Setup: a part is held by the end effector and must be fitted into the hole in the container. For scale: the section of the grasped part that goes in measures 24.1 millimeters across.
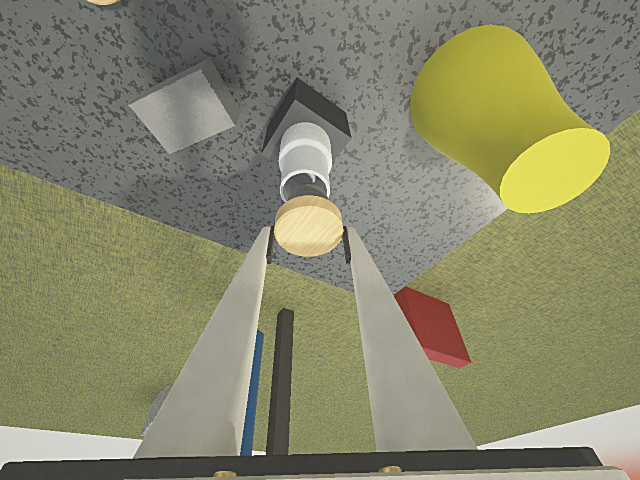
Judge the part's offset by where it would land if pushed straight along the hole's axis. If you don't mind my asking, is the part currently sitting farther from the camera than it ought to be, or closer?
farther
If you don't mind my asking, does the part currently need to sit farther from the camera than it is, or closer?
closer
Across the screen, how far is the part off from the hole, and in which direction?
2 mm to the right
